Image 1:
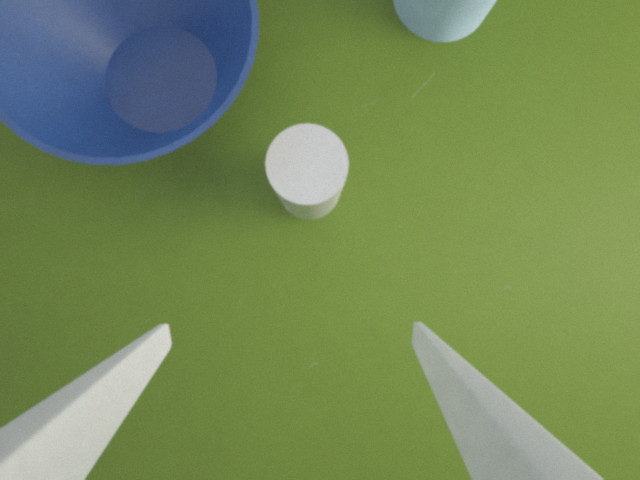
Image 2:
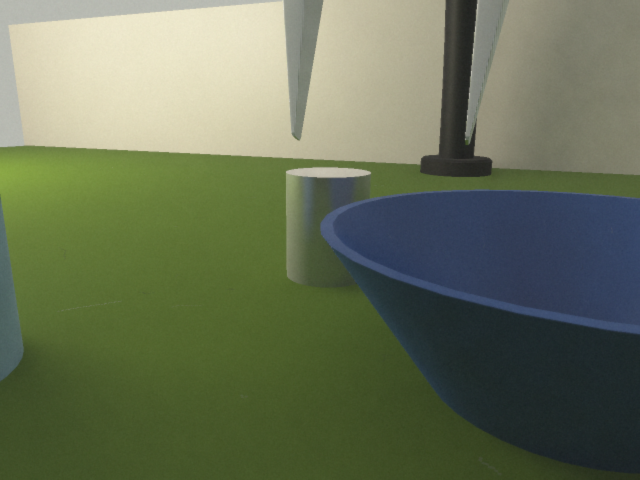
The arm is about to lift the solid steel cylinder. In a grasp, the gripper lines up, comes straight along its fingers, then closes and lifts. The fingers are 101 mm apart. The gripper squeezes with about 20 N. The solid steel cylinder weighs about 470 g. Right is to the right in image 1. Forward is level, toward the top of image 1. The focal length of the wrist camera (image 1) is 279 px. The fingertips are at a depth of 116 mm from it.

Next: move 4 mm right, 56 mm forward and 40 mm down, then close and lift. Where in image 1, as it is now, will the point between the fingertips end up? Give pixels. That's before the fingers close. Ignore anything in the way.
(305, 215)

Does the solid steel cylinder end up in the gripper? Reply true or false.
false

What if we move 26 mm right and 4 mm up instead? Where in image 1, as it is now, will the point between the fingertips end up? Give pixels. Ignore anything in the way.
(355, 335)
